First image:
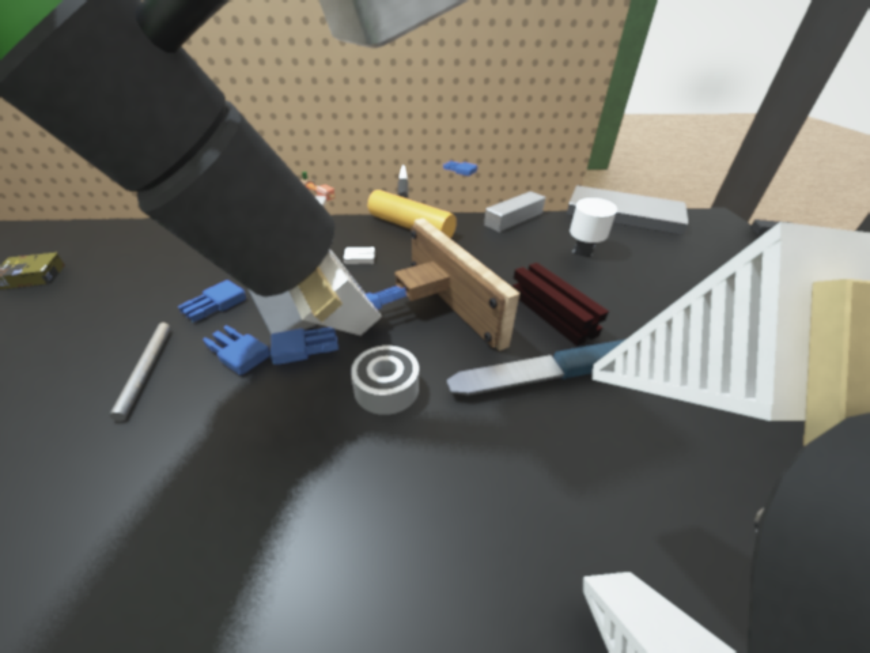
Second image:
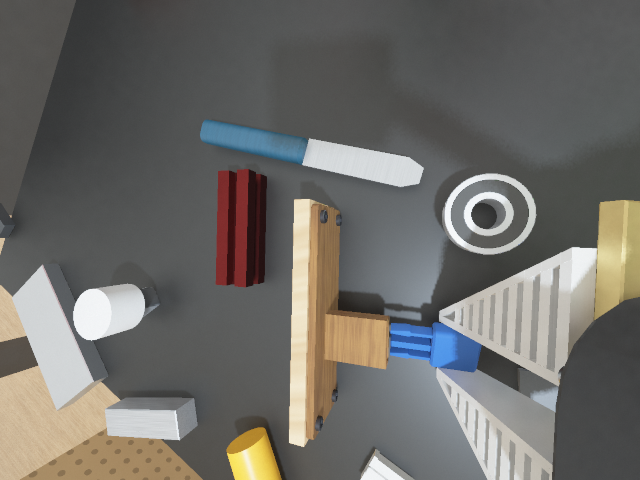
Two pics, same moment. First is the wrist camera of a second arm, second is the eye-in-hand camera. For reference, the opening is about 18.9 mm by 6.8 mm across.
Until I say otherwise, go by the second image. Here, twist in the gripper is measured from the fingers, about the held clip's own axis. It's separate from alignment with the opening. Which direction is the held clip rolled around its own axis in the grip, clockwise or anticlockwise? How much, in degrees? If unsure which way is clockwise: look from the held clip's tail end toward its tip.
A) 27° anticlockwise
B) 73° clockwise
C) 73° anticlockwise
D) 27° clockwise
A

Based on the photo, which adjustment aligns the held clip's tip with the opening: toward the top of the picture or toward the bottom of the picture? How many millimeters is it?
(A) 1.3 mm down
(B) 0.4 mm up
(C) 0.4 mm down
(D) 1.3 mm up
A

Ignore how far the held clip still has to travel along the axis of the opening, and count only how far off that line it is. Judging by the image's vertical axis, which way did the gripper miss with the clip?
Up

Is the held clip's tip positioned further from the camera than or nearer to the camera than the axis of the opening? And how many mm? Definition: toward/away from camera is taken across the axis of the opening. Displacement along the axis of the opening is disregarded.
Further, 2.9 mm

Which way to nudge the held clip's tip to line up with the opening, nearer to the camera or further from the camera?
Nearer

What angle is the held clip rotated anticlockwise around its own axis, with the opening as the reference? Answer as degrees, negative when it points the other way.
+27

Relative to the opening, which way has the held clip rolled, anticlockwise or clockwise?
Anticlockwise

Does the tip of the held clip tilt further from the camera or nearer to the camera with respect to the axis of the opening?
Nearer

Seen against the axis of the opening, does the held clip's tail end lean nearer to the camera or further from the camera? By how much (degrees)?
Further, 4°
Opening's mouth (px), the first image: [402, 286]
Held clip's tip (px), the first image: [401, 291]
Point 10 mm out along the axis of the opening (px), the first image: [388, 290]
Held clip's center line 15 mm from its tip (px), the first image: [380, 298]
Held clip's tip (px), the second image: [390, 339]
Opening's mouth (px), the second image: [387, 341]
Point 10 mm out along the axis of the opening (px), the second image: [410, 344]
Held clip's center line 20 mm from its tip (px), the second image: [435, 345]
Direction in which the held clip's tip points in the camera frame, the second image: [-0.96, -0.04, 0.26]
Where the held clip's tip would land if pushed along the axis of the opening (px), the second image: [388, 338]
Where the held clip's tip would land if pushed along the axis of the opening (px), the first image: [402, 290]
